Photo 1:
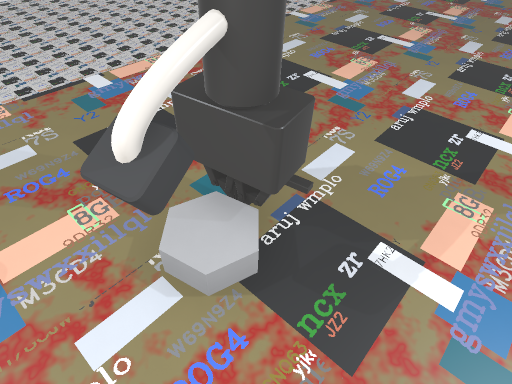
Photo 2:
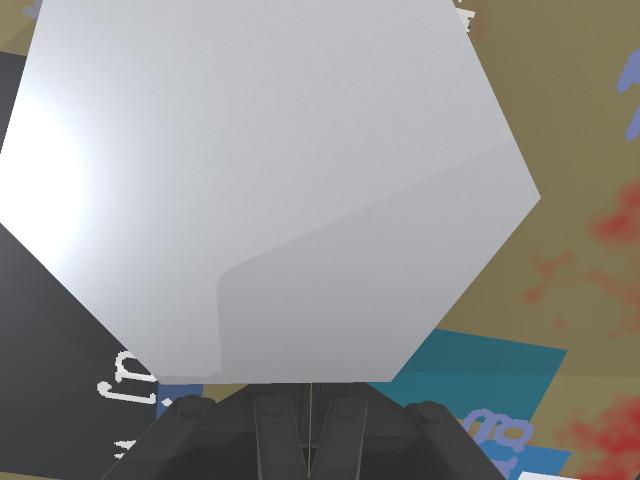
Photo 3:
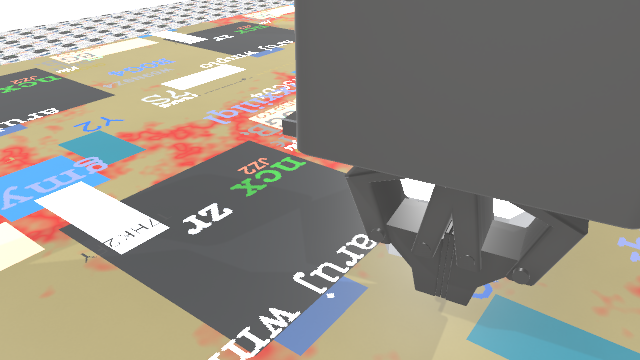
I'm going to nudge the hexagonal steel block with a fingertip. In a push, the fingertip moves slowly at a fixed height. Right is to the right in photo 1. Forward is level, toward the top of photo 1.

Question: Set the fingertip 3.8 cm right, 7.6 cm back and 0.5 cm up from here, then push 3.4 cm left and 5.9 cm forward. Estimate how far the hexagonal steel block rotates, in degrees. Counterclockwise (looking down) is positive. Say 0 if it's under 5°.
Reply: 54
